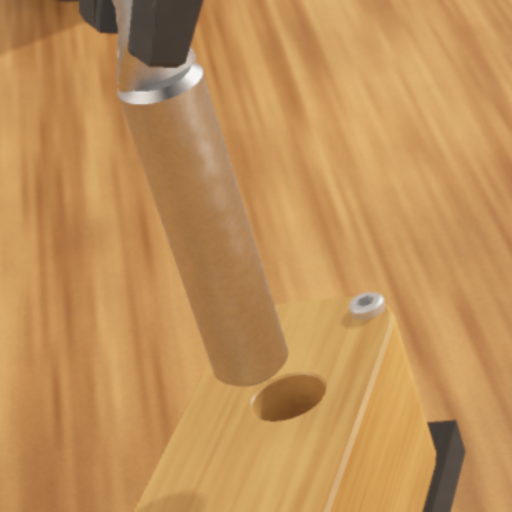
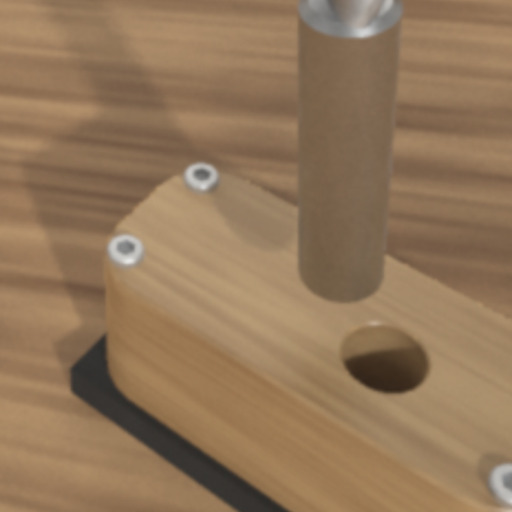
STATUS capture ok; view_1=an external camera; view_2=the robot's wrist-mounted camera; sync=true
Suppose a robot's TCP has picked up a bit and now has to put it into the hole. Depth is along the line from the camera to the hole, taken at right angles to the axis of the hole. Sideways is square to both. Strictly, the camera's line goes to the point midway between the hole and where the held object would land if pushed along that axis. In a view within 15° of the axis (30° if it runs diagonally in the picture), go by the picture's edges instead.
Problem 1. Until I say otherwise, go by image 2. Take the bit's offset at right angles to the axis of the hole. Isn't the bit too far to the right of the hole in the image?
No
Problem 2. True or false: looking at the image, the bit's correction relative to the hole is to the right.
True
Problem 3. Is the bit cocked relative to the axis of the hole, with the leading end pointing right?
Yes
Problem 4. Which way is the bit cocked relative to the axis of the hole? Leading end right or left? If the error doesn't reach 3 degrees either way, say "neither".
Right
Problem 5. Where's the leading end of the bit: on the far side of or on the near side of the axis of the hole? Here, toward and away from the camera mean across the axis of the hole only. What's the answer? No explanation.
Far side
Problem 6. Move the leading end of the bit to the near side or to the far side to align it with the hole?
Near side
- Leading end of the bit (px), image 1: (252,366)
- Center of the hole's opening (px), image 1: (288,396)
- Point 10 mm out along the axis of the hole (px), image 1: (270,345)
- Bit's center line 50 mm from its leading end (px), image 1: (160,81)
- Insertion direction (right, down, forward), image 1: [0.24, 0.85, 0.47]
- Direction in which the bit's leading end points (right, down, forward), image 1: [0.20, 0.82, 0.54]
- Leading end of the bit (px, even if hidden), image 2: (340,275)
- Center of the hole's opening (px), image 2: (384,356)
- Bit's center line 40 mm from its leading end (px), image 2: (347,69)
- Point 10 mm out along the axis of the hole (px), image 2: (394,314)
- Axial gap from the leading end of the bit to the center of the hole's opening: 1.23 cm
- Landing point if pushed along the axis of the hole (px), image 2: (331,327)
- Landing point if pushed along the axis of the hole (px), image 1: (275,429)
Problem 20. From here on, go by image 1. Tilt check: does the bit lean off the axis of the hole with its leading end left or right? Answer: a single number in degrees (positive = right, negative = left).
-1
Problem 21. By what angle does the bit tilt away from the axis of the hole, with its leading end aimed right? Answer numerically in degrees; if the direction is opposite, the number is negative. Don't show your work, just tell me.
-1
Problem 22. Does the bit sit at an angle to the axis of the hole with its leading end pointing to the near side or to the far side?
Far side
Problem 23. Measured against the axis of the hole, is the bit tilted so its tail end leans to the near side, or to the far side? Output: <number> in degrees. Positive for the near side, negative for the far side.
5
